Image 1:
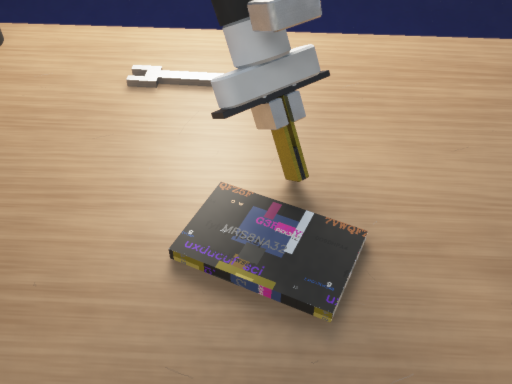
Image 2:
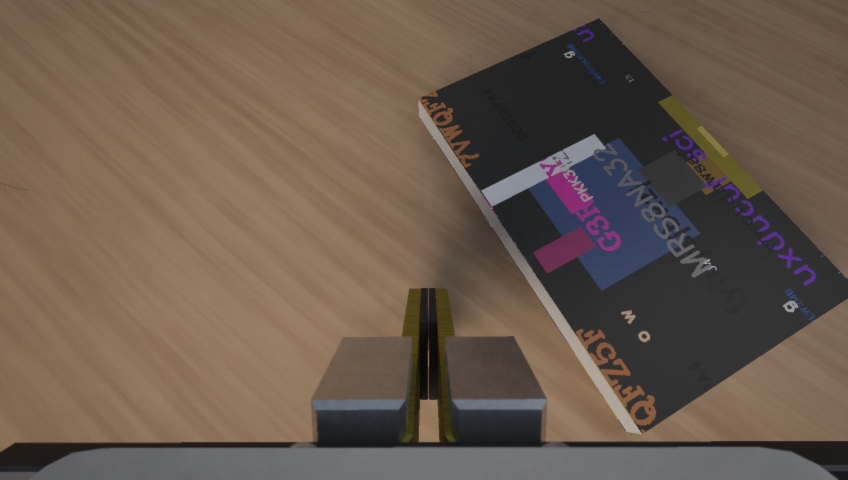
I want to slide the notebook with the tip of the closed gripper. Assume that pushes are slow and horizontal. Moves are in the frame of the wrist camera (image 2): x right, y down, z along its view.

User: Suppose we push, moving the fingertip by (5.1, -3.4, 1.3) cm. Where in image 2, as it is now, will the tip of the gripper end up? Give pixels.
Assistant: (562, 223)

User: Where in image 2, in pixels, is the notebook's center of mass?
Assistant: (610, 192)

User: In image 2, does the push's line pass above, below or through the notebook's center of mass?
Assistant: Through it

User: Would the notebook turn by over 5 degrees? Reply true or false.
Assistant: false

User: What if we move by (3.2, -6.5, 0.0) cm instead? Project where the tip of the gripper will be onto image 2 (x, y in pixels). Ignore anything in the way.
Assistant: (520, 131)

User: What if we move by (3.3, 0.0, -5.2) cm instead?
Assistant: (577, 363)

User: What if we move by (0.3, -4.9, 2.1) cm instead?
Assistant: (434, 185)
